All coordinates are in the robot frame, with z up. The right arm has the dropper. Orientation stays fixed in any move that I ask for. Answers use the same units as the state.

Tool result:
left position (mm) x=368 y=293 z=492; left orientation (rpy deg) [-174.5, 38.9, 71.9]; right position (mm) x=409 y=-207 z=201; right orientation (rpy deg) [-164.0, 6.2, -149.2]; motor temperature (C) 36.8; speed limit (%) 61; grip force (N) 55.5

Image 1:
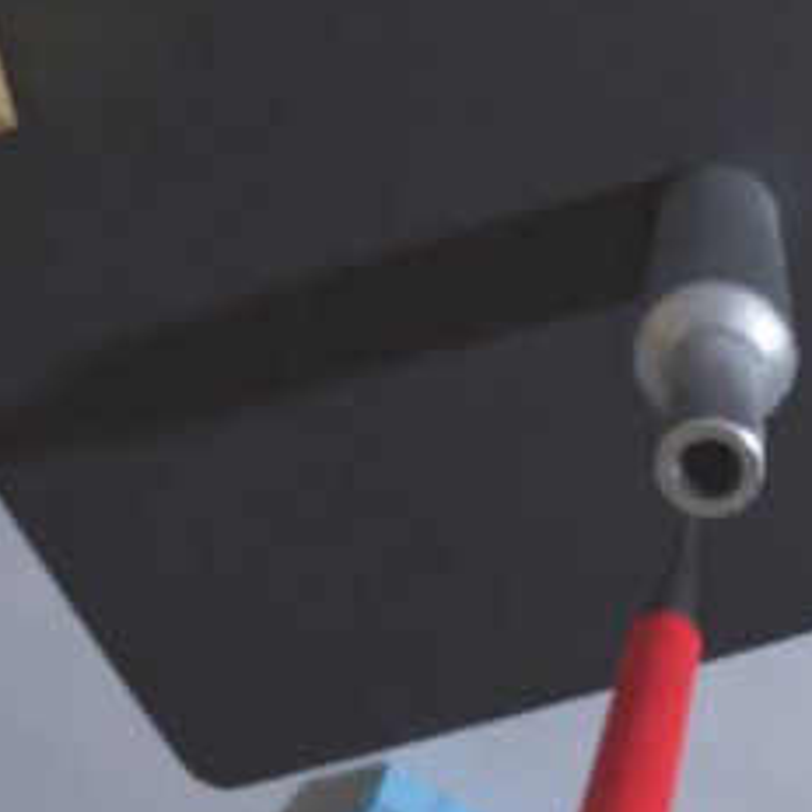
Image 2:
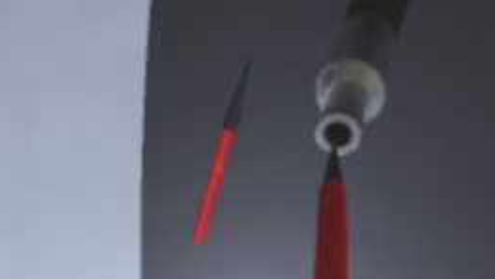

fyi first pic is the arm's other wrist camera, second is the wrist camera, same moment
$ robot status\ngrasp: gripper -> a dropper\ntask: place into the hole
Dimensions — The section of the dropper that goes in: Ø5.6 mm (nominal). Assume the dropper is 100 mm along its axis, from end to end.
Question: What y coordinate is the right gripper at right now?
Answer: -207
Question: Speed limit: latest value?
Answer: 61%
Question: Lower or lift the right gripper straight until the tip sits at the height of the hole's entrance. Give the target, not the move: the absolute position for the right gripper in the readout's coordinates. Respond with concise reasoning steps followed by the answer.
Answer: Now at x=409 y=-207 z=201
Move by x=0 y=0 z=-10
x: 409 + 0 = 409
y: -207 + 0 = -207
z: 201 - 10 = 191
=> x=409 y=-207 z=191
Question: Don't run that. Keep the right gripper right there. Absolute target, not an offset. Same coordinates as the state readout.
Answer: x=409 y=-207 z=201
